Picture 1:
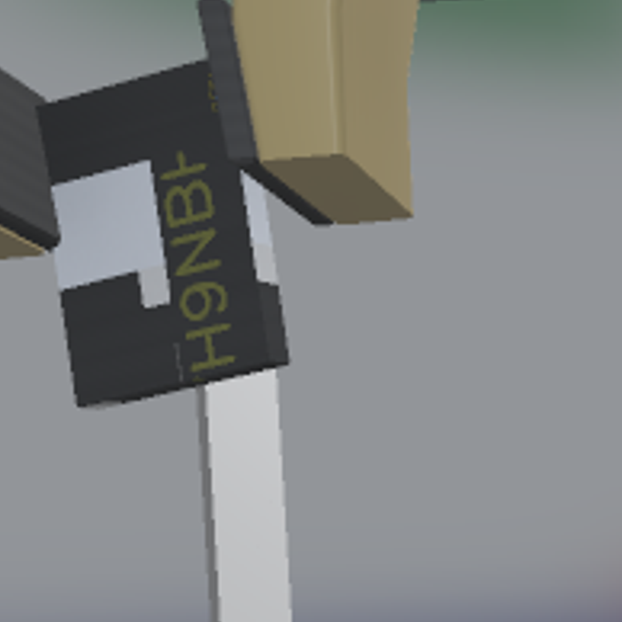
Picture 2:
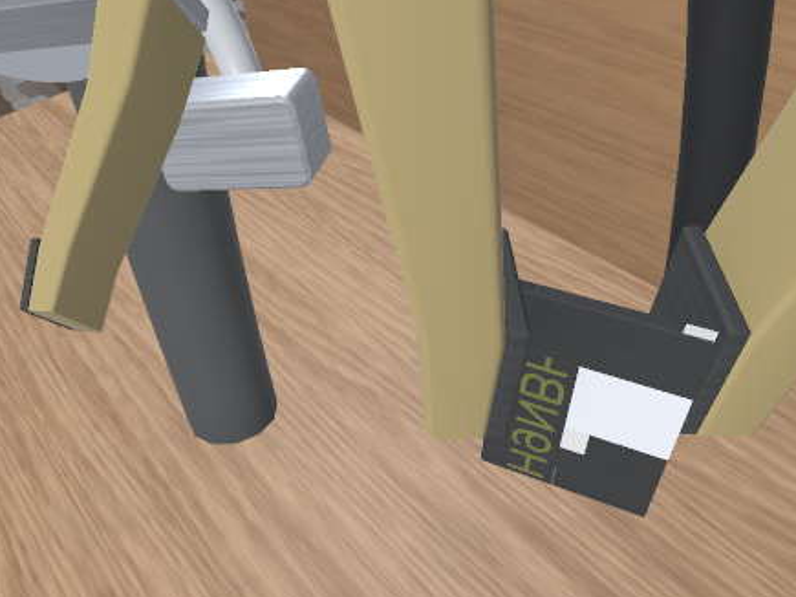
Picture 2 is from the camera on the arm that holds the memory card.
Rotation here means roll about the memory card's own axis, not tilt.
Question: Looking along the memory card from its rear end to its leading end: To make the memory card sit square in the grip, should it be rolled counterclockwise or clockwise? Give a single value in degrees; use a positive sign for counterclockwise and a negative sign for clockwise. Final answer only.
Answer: 28.8
